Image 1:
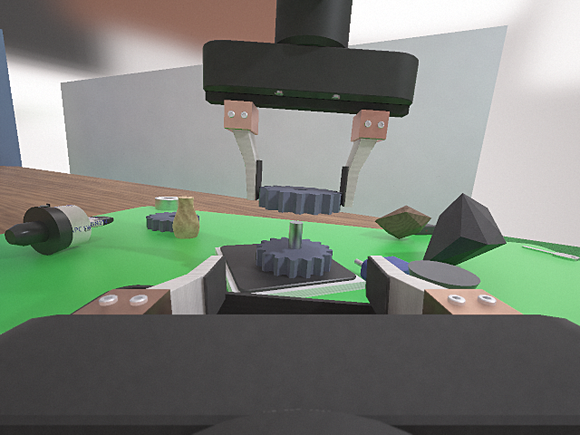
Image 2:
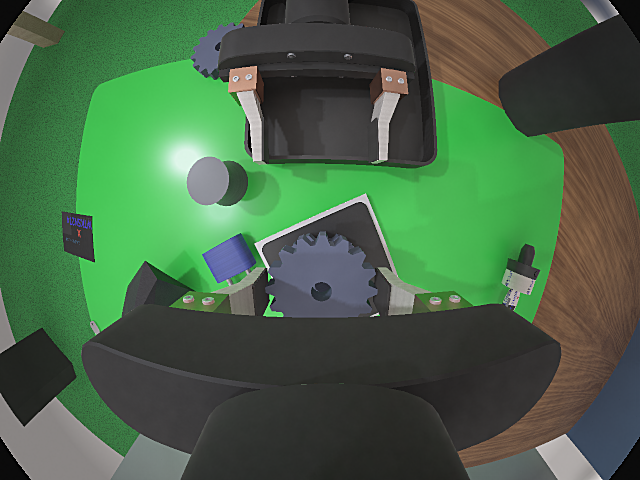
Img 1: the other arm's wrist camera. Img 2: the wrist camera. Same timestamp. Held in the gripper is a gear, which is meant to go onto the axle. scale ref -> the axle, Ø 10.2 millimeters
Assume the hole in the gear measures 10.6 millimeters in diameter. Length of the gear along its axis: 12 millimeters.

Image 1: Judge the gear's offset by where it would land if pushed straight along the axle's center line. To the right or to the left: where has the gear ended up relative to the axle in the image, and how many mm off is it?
To the right, 1 mm
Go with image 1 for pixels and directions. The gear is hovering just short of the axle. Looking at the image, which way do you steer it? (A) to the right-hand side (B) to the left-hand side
B
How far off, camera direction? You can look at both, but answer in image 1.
6 mm too close to the camera.
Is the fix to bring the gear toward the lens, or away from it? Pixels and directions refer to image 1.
Away from the lens, 6 mm.
